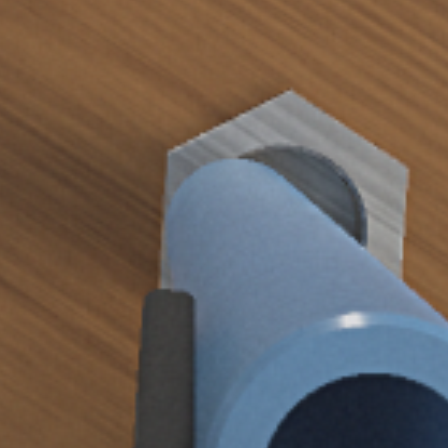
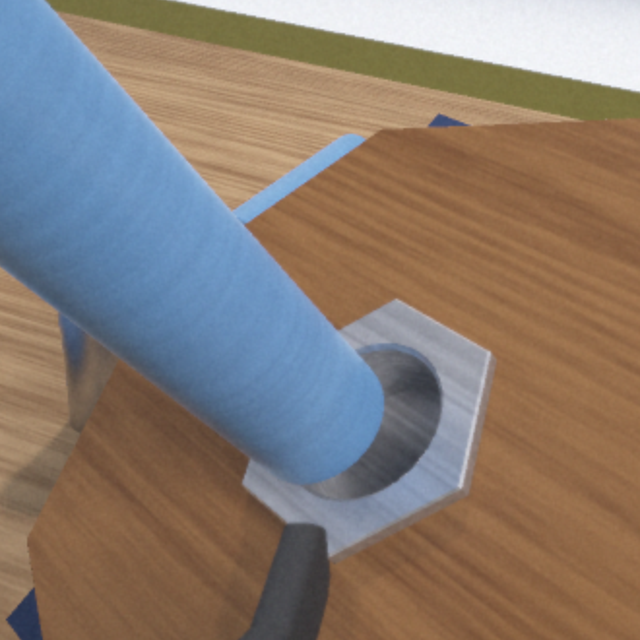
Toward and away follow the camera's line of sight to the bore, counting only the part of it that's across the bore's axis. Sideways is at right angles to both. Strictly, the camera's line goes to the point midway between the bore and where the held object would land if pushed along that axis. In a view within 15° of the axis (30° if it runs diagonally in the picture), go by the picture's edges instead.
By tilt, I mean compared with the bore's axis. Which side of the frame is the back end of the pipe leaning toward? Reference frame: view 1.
Right
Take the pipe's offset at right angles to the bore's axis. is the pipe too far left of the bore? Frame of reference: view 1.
yes
